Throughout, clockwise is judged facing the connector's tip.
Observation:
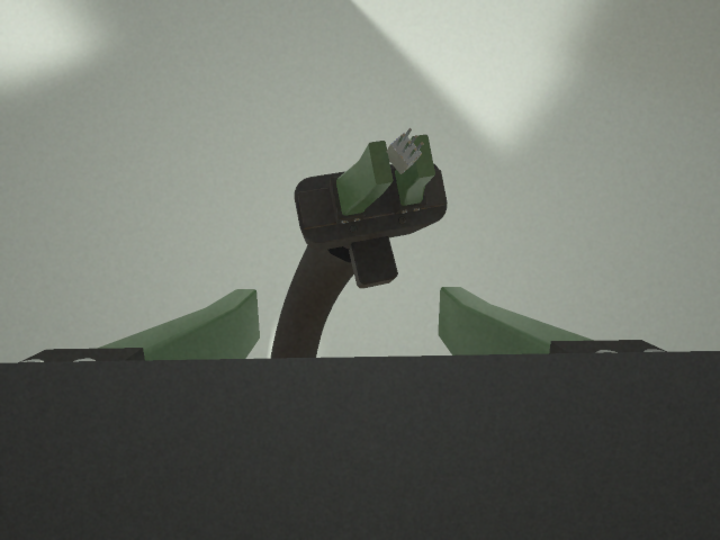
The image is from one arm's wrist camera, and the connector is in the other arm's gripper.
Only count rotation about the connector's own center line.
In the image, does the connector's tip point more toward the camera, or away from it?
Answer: toward
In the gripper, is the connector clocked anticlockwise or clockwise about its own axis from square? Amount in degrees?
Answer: anticlockwise, 31 deg
